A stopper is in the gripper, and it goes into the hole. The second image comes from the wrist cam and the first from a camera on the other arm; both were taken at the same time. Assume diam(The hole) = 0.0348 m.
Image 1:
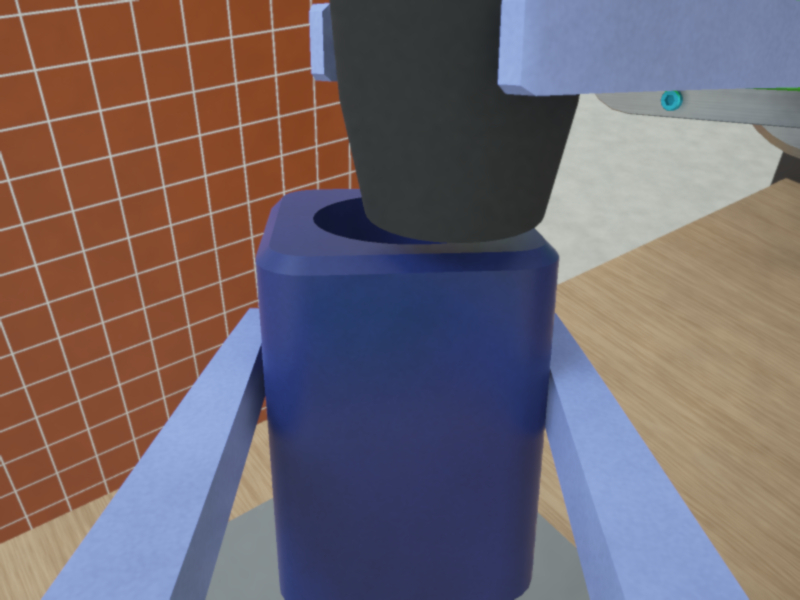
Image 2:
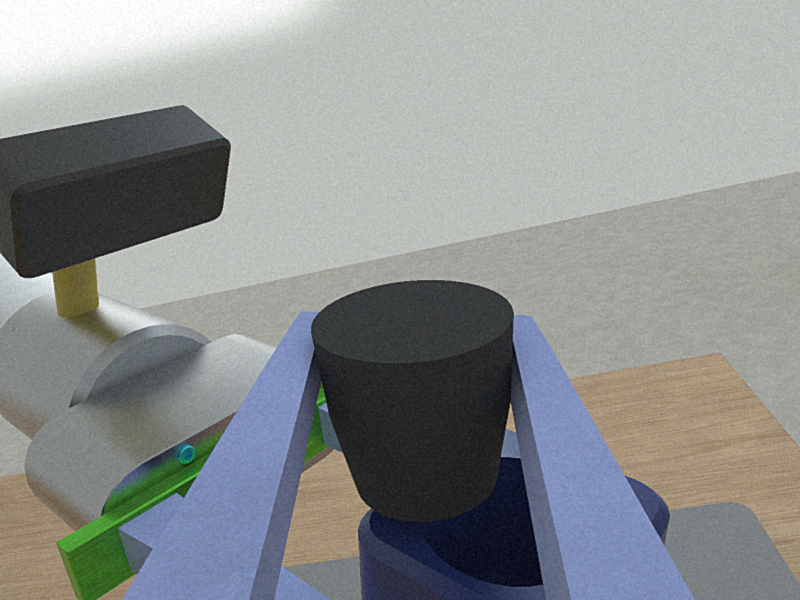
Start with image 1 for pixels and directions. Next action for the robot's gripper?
Swing the stopper's back end 5.9° further from the camera, pivoting on its leading end. Shift the stopper 0.69 cm to the left and 1.51 cm further from the camera. Then push it straight in.
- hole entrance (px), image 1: (411, 216)
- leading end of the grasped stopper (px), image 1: (454, 208)
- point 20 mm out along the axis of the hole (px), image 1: (412, 98)
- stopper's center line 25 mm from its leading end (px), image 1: (459, 37)
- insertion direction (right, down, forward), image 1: [0.00, 0.93, 0.36]
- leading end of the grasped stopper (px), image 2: (426, 475)
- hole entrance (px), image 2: (508, 514)
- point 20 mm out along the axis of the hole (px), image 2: (514, 429)
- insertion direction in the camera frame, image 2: [0.02, 0.90, 0.44]
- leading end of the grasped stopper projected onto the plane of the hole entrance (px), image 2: (426, 495)
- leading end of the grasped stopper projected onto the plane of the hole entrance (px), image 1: (453, 241)

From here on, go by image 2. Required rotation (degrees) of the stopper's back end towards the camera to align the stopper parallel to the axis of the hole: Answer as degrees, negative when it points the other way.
3.7

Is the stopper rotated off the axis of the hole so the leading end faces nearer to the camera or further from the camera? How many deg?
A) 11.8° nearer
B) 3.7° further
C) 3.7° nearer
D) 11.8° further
C
